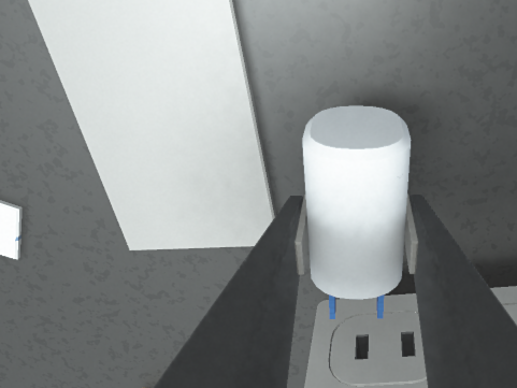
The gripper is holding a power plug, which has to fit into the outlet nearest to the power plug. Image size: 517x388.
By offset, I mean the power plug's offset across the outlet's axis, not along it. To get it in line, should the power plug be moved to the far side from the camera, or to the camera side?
To the camera side, 4.2 mm.
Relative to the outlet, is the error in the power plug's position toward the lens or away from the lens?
Away from the lens
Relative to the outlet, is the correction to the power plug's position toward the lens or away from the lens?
Toward the lens
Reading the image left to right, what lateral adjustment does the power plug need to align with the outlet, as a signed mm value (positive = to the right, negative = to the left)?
+6.1 mm
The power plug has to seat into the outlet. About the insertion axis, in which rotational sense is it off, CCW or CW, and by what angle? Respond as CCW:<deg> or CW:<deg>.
CCW:3
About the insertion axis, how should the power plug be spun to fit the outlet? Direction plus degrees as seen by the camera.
CW 3°
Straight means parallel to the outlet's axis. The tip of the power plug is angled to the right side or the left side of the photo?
It is angled to the left side.
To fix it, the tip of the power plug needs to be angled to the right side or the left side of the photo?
It needs to be angled to the right side.
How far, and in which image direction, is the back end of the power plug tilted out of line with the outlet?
8° to the right
